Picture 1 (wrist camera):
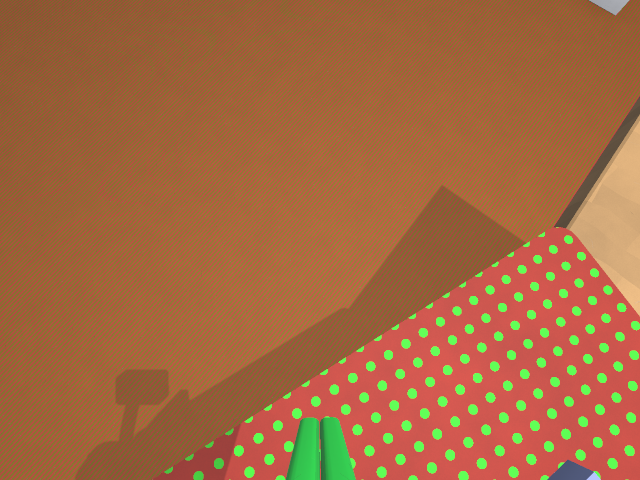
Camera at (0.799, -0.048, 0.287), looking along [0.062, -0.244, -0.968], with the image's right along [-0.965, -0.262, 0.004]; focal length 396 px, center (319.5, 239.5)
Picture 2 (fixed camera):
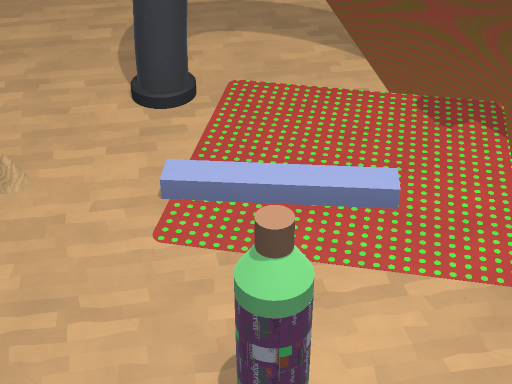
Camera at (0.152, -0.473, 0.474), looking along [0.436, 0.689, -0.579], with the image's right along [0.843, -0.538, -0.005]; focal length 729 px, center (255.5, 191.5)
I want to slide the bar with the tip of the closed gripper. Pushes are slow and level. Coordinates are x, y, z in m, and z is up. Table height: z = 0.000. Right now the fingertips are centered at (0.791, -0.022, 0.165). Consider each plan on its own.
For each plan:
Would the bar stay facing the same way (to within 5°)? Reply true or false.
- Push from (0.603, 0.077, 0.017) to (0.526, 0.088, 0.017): true
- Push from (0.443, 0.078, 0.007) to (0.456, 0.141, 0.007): false
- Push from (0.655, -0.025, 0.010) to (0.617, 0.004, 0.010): true
